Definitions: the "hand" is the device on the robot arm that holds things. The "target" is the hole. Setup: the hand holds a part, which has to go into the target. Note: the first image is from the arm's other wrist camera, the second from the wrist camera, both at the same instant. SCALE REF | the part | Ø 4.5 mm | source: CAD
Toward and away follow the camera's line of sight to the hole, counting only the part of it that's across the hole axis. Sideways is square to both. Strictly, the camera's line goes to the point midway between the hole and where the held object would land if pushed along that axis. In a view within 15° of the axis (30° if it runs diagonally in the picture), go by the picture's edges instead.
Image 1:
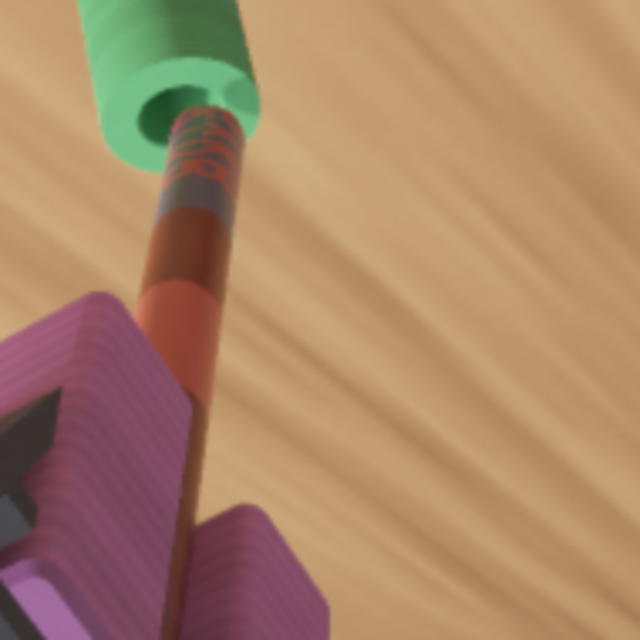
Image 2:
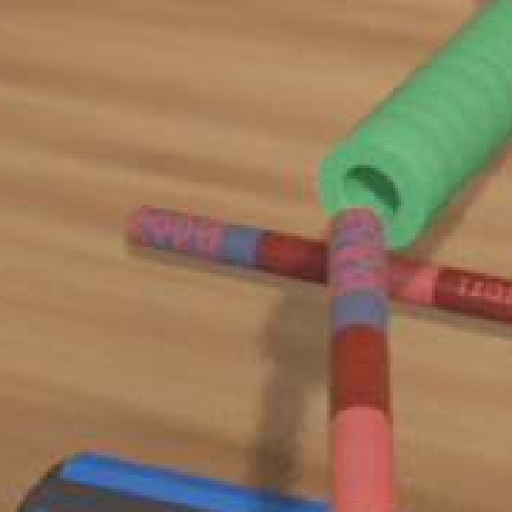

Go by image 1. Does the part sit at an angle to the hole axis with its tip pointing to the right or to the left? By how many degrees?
8° right

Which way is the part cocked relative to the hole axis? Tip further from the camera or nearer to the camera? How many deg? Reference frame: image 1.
27° further

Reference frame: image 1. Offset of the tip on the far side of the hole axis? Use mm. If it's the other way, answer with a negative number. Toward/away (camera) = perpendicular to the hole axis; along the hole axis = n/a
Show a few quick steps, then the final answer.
Image 1: tip at (209, 136), hole at (181, 117)
Image 2: tip at (355, 225), hole at (370, 195)
Let g be the gap along the axis, d the offset away from image 1's camera, and s the offset to the right in image 1
s ≈ 1.4 mm
In image 1 it looks 1.4 mm out along the axis: 0.73 g + 0.69 d = 1.4
In image 2 it looks 0.9 mm across the axis (down is positive): -0.96 d + 0.28 s = 0.9
Solving: g = 2.4 mm, d = -0.5 mm
Answer: -0.5
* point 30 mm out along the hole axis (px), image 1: (264, 513)
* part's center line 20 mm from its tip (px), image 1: (186, 270)
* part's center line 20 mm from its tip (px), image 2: (359, 376)
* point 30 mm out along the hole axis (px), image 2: (177, 386)
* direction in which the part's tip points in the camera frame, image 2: [-0.01, -0.61, 0.80]
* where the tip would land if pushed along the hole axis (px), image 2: (369, 211)
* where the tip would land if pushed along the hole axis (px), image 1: (202, 107)
